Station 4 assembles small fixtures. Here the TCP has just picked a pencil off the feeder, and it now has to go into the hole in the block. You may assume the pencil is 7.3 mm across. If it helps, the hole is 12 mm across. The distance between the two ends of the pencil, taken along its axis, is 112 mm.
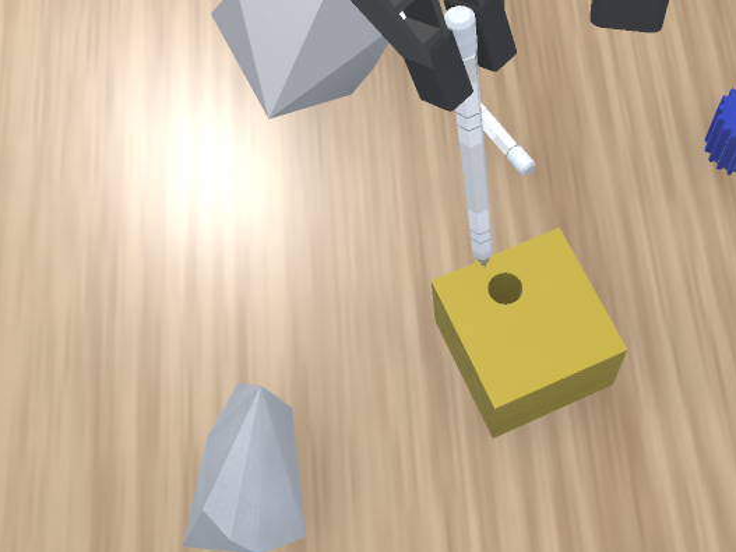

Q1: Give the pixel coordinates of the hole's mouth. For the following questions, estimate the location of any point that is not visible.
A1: [505, 288]

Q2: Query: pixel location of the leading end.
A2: [484, 266]

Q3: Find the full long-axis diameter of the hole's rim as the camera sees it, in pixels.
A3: 35 px

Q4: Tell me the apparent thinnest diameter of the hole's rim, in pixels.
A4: 31 px

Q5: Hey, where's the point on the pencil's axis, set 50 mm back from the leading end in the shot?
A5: [475, 178]

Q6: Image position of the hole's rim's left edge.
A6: [487, 287]

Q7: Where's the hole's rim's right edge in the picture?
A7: [522, 289]

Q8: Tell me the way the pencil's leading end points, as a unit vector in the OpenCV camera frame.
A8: [0.05, 0.38, 0.92]

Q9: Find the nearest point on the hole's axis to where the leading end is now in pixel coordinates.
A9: [505, 287]

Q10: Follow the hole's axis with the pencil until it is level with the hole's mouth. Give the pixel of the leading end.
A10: [484, 268]

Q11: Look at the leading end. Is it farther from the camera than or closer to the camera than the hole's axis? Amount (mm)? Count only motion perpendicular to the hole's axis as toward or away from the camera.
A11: Farther, 7 mm

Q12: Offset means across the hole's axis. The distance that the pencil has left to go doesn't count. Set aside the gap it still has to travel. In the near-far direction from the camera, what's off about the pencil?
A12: It's too far from the camera.

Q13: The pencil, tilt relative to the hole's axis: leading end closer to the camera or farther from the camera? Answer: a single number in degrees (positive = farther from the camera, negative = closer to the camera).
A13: -3

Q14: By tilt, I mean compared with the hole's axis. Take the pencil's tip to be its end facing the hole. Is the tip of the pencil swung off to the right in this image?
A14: Yes.

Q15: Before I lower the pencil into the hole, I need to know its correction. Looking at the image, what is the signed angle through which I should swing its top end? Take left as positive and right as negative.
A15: -4°
